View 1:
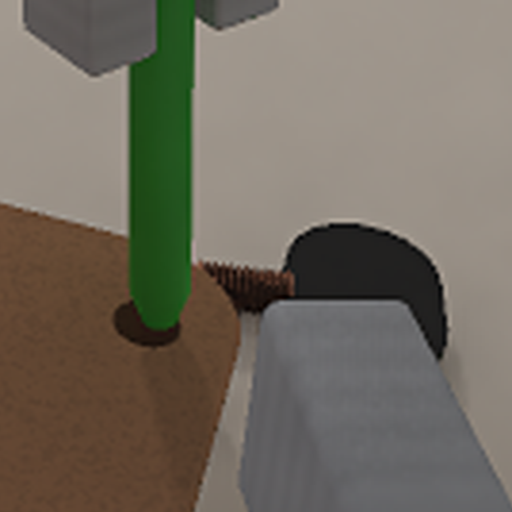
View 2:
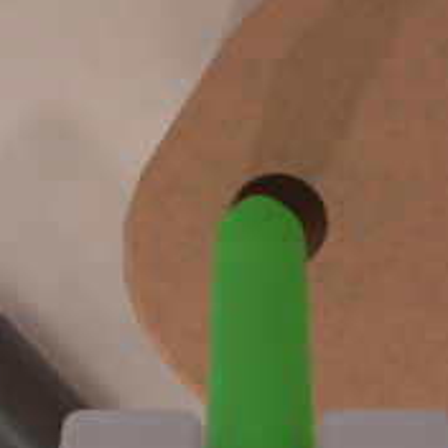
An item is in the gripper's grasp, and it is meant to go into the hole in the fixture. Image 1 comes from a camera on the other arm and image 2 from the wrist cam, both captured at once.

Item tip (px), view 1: (160, 318)
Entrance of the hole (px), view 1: (146, 323)
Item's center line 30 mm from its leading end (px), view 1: (160, 25)
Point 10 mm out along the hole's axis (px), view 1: (166, 239)
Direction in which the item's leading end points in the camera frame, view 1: [0.11, 0.81, 0.58]
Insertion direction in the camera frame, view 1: [-0.05, 0.74, 0.67]
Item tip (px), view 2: (259, 218)
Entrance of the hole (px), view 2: (277, 222)
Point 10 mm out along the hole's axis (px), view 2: (263, 267)
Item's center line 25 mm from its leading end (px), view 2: (259, 423)
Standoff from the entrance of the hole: 0 mm
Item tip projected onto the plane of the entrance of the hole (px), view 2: (260, 216)
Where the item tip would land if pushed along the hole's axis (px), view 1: (159, 322)

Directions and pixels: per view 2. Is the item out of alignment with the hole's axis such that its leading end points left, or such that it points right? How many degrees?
Left, 8°

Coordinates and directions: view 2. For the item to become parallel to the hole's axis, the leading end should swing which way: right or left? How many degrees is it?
Right, 8°

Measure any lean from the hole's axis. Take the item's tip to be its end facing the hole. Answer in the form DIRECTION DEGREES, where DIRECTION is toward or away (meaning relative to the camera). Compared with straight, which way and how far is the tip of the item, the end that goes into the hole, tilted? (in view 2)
toward 8

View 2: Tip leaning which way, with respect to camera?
Toward the camera.
